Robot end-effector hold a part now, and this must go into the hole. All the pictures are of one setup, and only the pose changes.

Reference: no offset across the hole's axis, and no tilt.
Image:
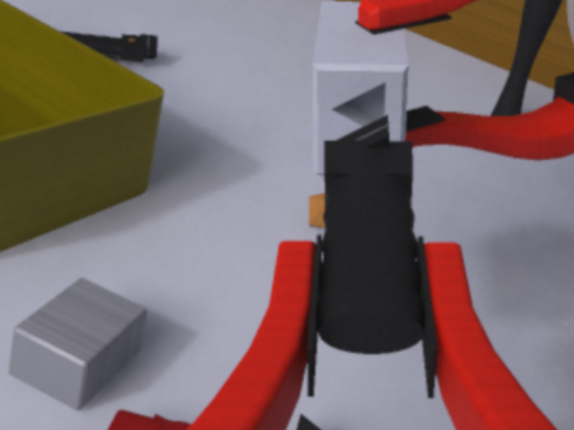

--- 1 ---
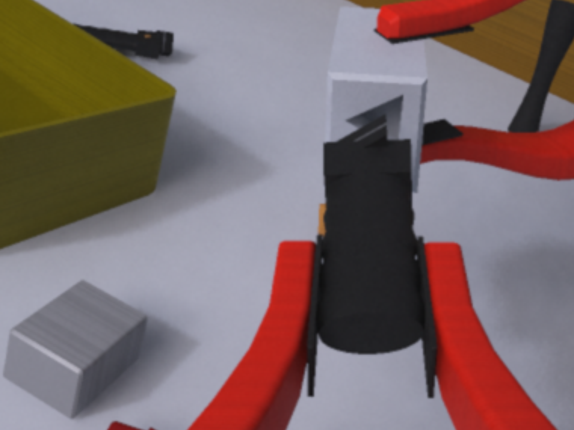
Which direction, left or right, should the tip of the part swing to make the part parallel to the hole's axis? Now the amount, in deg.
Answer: Right, 2 degrees
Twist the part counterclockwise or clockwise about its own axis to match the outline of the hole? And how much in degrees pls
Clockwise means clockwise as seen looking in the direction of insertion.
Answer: Clockwise, 5 degrees
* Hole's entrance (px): (382, 122)
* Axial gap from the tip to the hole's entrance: 8.9 mm
